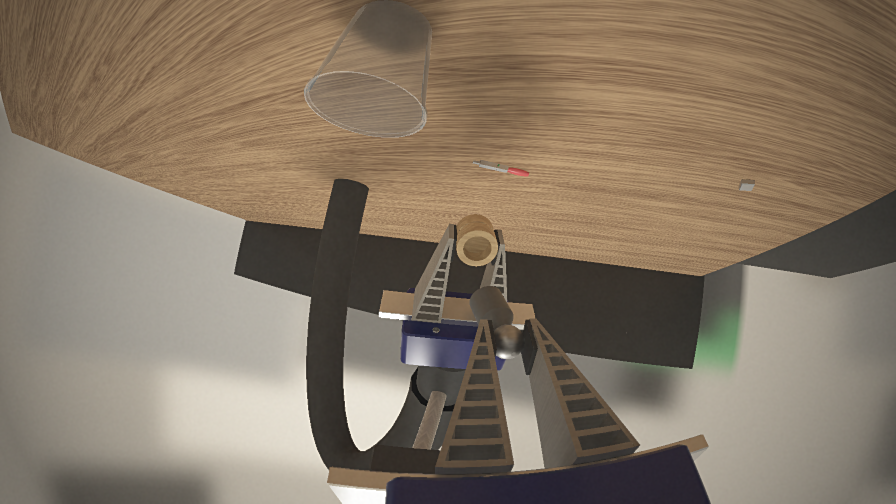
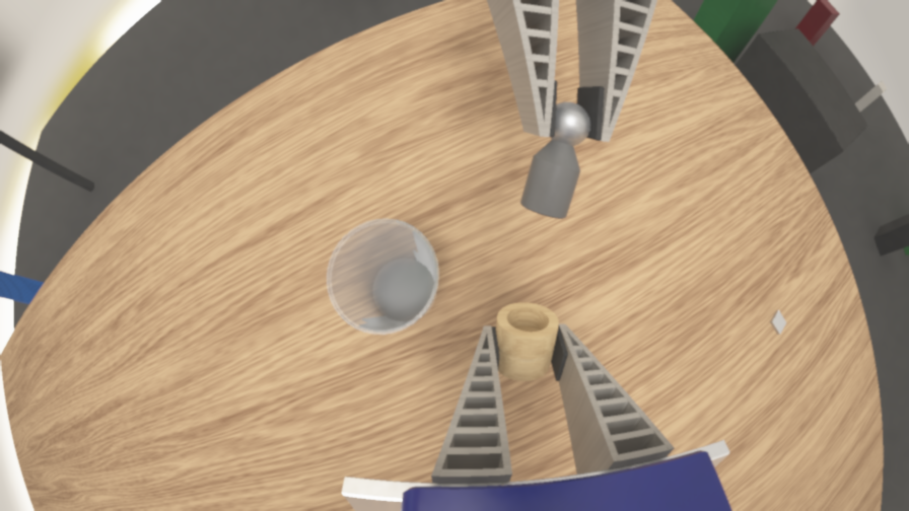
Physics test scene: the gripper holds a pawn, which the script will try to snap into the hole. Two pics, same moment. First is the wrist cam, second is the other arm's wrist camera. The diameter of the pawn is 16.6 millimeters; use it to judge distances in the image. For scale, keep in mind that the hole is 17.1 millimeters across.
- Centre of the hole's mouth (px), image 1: (477, 248)
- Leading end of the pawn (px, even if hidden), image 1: (485, 299)
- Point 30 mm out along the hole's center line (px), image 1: (482, 277)
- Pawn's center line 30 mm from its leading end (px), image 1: (506, 341)
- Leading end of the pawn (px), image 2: (543, 210)
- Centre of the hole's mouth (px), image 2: (528, 319)
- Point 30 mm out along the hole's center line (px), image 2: (536, 249)
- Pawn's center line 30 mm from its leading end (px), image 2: (567, 124)
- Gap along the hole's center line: 45.4 mm
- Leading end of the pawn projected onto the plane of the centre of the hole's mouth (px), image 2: (529, 321)
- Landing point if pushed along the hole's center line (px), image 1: (477, 251)
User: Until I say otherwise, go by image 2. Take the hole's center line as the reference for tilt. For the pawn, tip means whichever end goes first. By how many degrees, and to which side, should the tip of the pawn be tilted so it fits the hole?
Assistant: 11° to the right
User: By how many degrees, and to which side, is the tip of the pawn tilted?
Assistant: 11° to the left
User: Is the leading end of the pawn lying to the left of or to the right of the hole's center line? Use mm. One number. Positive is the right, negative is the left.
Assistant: 0.8
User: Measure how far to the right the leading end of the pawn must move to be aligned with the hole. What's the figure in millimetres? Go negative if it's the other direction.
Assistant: -0.8
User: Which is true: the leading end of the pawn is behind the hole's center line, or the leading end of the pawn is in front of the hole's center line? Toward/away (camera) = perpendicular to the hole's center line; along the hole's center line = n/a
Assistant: In front
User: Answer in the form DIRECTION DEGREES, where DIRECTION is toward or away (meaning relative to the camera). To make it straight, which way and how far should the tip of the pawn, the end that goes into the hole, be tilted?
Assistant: away 5
